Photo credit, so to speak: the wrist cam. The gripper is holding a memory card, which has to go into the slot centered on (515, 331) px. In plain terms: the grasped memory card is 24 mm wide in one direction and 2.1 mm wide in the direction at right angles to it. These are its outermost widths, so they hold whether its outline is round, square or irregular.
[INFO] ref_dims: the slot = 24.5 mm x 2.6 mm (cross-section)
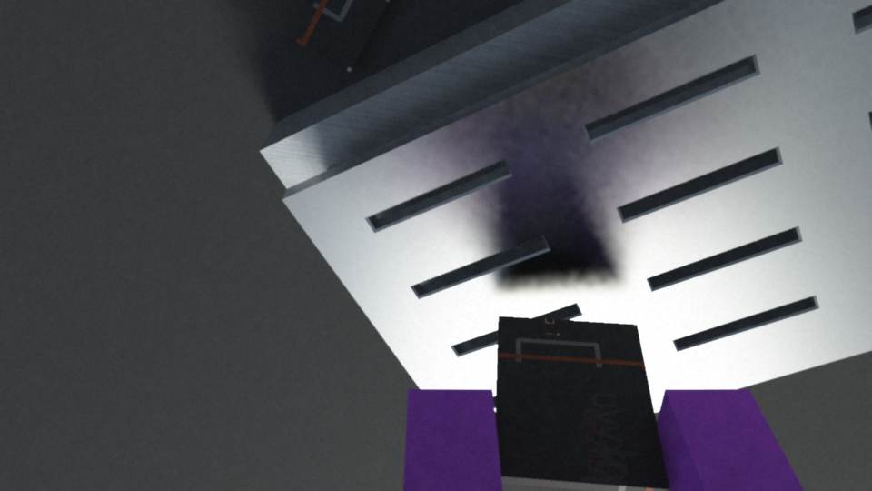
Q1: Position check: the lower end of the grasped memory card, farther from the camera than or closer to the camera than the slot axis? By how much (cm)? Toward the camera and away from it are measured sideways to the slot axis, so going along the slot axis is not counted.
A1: 0.35 cm closer
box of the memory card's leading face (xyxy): [497, 314, 637, 331]
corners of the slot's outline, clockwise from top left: (452,346), (575,304), (580,314), (458,355)
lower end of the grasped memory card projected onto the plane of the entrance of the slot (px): (564,311)
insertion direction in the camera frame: [0.04, -0.57, 0.82]
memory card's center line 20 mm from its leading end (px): (574,416)
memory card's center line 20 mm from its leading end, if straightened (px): (581,411)
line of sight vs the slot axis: 42°
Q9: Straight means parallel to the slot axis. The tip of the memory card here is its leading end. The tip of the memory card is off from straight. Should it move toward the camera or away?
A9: away
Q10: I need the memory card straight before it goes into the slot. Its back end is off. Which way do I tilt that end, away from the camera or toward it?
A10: Toward the camera.
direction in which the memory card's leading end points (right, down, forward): [0.09, -0.62, 0.78]
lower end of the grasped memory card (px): (566,323)
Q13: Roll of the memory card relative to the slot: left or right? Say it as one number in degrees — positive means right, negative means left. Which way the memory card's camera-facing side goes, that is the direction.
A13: 27
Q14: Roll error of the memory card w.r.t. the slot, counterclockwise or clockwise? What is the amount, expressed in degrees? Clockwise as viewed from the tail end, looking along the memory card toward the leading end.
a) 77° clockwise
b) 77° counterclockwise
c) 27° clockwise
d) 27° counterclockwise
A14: c
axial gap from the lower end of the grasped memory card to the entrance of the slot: 0.33 cm
